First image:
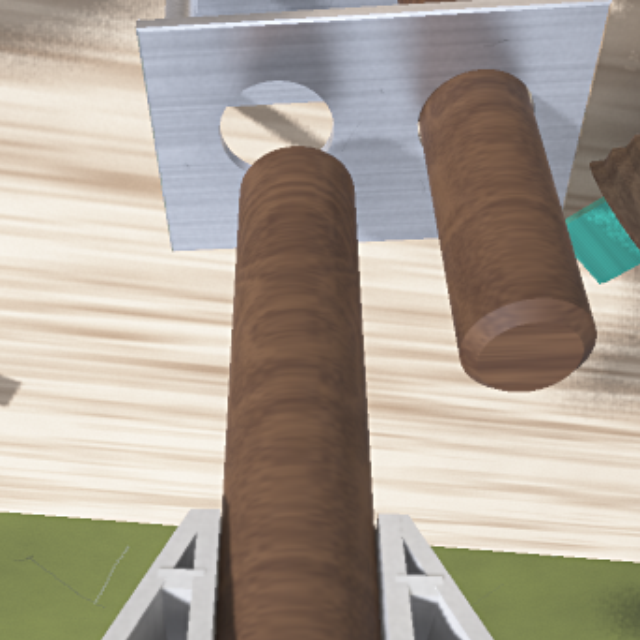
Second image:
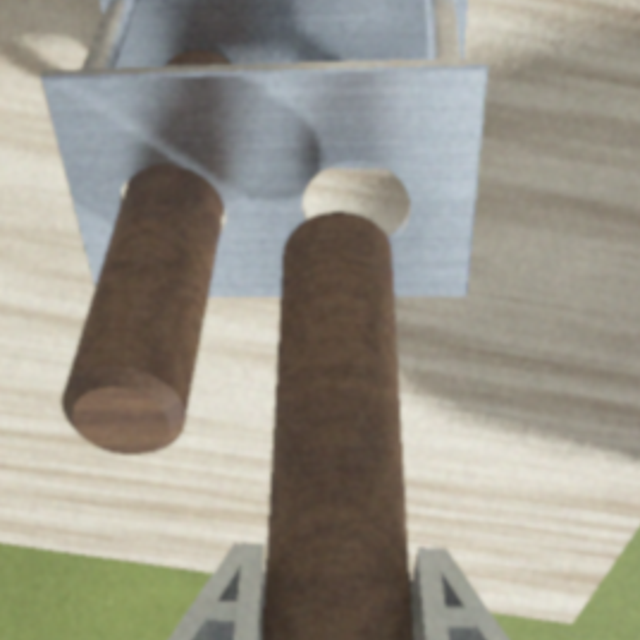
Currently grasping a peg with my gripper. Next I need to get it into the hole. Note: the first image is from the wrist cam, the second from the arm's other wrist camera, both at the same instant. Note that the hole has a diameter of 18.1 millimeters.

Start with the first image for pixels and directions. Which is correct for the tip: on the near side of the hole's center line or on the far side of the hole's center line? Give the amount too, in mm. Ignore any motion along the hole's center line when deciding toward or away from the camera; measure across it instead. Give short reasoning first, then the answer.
The first image: tip at [297, 187], hole at [276, 131]
The second image: tip at [337, 249], hole at [356, 209]
Let g be the gap along the axis, d the offset away from the first image's camera, and s the offset to the right in the first image
s ≈ 2.8 mm
In the first image it looks 8.1 mm out along the axis: 0.58 g + 0.81 d - 0.01 s = 8.1
In the second image it looks 6.1 mm out along the axis: 0.55 g - 0.83 d + 0.04 s = 6.1
Solving: g = 12.5 mm, d = 1.1 mm
Final answer: 1.1 mm to the far side

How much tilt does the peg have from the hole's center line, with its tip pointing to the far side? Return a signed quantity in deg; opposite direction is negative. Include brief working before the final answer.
Tip at [297, 187]
50 mm back along its center line: [297, 445]
If it were straight, that would be at [310, 453]
The difference has a component of 8.8 px to the near side
At about 5.0 px/mm, that's 8.8 / 5.0 = 1.8 mm
Its back end leans asin(1.8 / 50) = 2° that way, so its tip points to the far side
Final answer: 2

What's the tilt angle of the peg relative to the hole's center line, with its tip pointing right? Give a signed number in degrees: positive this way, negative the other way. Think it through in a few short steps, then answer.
Tip at [297, 187]
50 mm back along its center line: [297, 445]
If it were straight, that would be at [310, 453]
The difference has a component of 12.9 px left
At about 8.31 px/mm, that's 12.9 / 8.31 = 1.6 mm
Its back end leans asin(1.6 / 50) = 2° that way, so its tip points right
Final answer: 2
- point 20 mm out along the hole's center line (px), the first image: [279, 216]
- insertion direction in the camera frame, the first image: [-0.01, -0.80, 0.60]
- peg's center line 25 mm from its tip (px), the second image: [337, 360]
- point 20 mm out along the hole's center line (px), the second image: [353, 284]
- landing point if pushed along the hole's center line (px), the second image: [339, 204]
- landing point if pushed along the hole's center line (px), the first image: [294, 136]
